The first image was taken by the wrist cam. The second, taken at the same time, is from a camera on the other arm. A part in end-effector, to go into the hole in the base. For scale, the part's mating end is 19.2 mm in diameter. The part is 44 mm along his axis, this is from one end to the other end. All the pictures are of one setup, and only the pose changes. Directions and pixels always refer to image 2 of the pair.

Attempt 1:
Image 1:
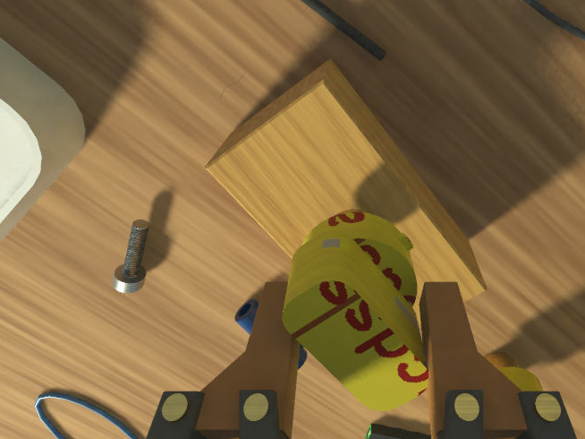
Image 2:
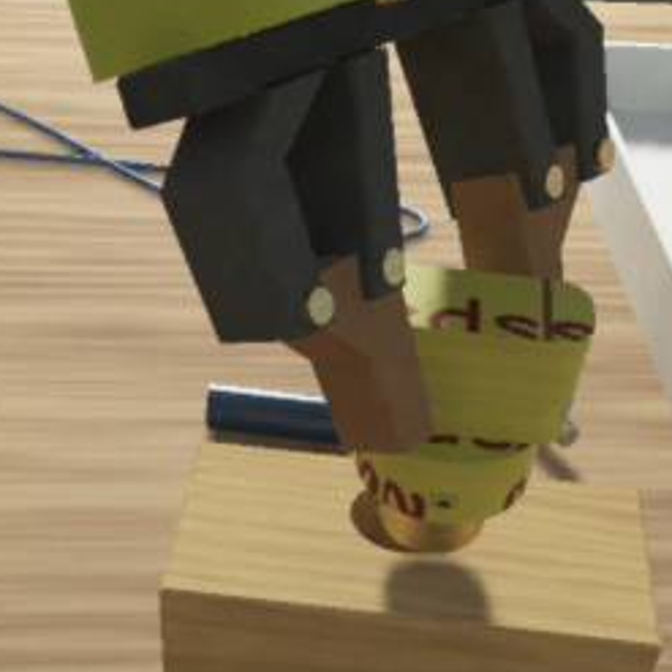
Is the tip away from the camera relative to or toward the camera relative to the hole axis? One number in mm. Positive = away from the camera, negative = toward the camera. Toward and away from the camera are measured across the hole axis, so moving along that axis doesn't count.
-6.5

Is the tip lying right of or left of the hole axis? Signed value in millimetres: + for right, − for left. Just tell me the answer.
4.6

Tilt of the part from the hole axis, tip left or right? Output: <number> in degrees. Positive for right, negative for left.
-1

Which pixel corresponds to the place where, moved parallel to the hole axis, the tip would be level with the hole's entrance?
(426, 541)

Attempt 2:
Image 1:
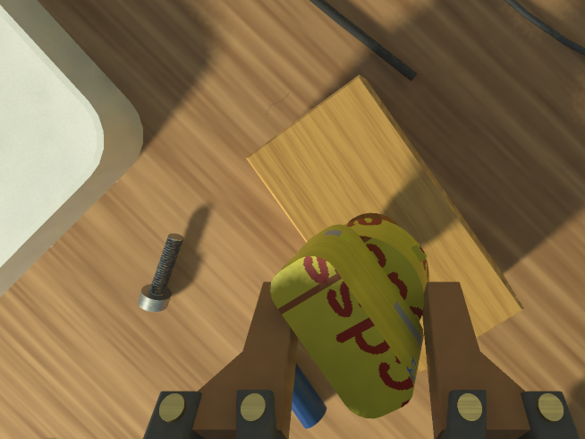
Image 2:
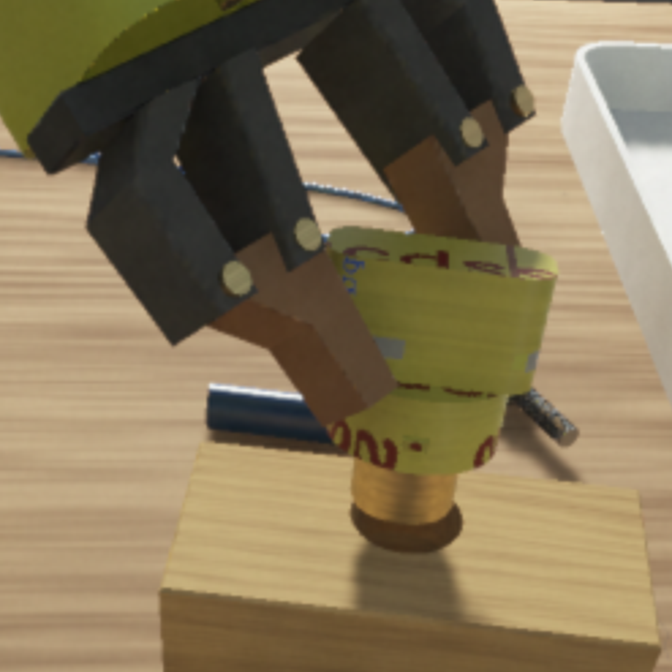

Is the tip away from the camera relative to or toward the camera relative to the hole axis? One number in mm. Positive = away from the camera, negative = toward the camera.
-3.2

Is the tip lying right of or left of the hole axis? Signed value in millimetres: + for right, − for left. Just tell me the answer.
-1.6

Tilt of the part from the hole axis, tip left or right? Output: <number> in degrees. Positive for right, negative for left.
-1

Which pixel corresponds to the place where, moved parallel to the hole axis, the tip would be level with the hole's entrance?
(396, 525)

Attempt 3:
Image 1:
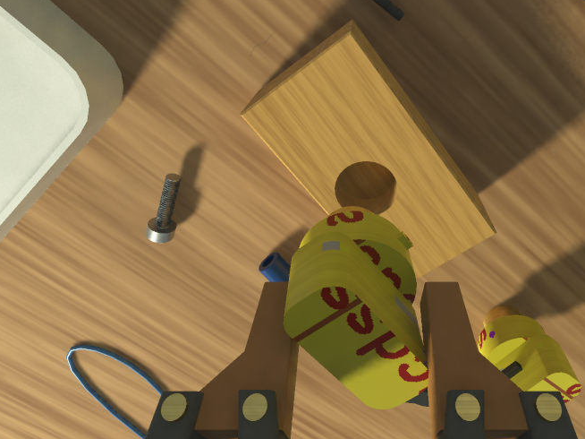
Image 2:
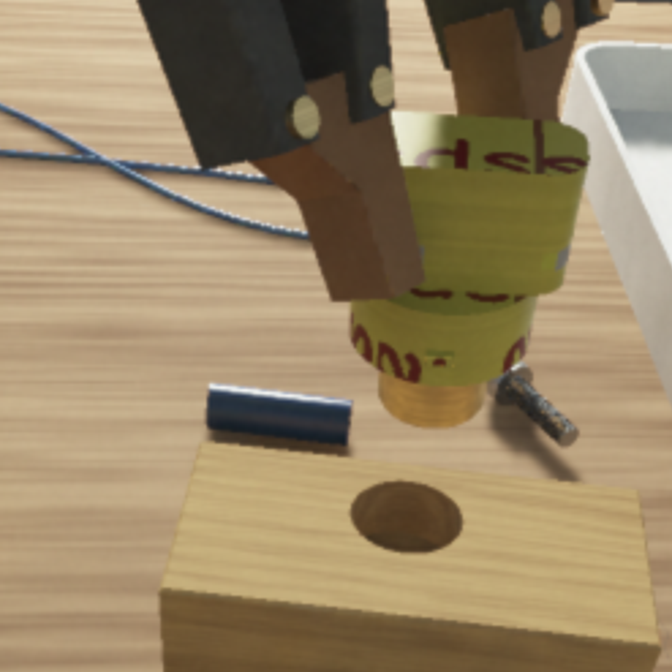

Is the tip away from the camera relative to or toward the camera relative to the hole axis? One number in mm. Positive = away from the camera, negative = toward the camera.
5.0

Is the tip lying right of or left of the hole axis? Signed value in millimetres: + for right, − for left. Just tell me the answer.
0.9

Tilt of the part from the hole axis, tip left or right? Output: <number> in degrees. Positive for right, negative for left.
2

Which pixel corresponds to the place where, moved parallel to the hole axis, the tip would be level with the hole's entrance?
(413, 501)

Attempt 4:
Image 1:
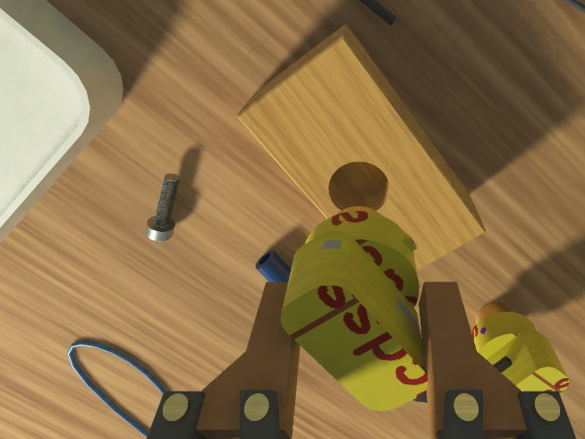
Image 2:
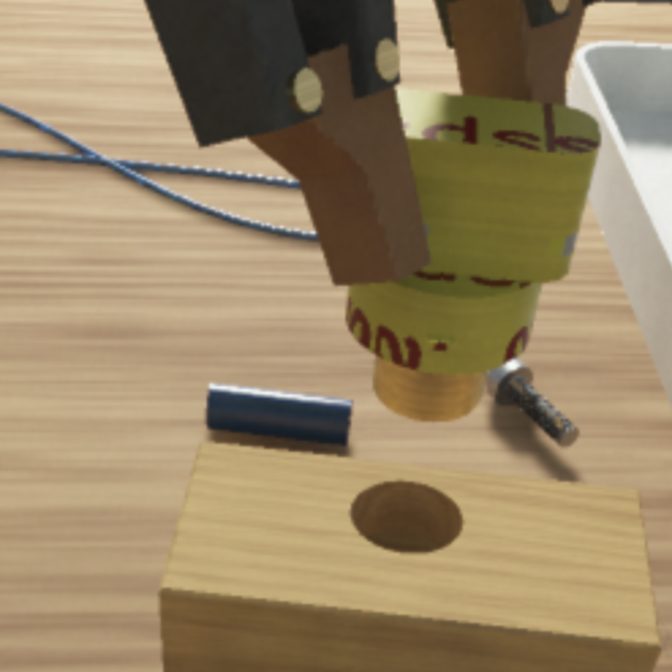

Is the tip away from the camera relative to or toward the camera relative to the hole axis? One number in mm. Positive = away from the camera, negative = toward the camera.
0.0

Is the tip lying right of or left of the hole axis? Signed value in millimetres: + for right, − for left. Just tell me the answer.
0.0

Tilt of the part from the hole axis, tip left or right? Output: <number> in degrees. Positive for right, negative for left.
0

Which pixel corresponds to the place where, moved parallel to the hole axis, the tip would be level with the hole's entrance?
(406, 516)

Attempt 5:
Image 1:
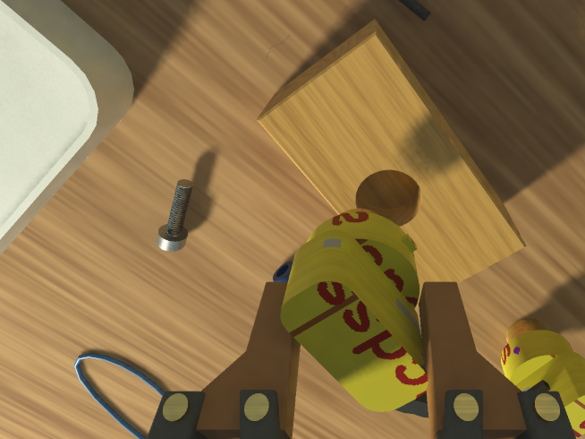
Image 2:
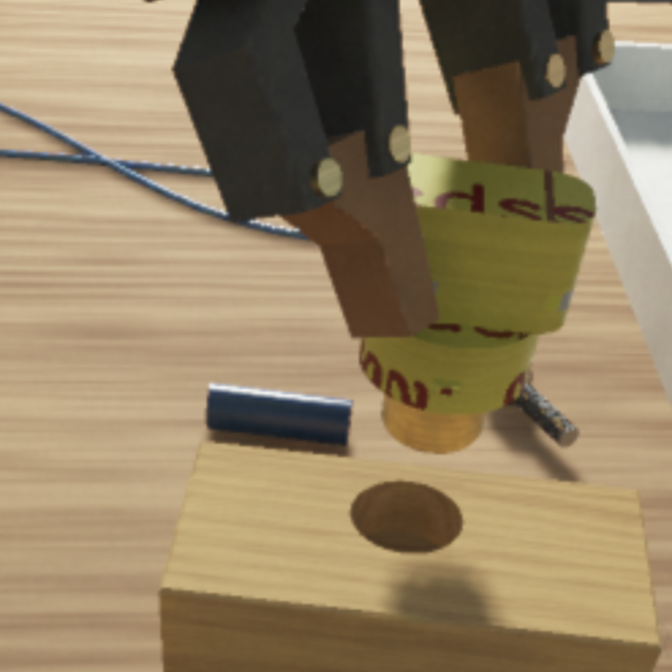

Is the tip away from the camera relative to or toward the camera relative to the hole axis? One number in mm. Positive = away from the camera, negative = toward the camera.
10.0

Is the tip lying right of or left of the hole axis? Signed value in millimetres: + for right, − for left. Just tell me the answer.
1.7

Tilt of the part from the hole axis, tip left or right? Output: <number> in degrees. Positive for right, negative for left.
-1

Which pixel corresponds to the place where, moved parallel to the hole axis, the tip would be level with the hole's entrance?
(420, 485)

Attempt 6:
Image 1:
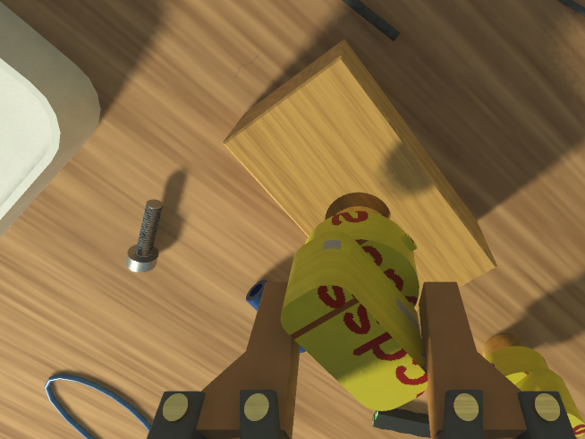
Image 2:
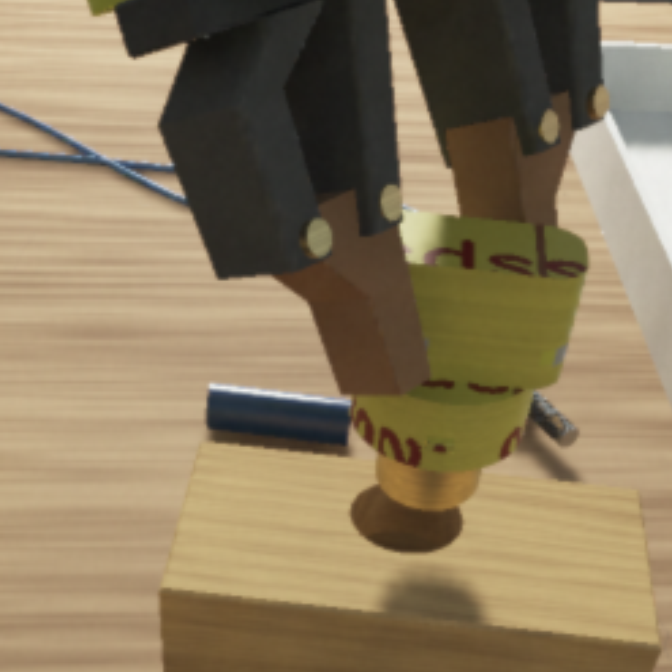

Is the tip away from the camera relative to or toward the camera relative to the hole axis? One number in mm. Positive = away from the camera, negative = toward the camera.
-1.6

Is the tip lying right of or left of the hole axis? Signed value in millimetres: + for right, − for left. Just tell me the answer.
2.4

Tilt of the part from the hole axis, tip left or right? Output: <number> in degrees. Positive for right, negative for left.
0

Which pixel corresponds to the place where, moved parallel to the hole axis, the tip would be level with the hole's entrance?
(418, 523)
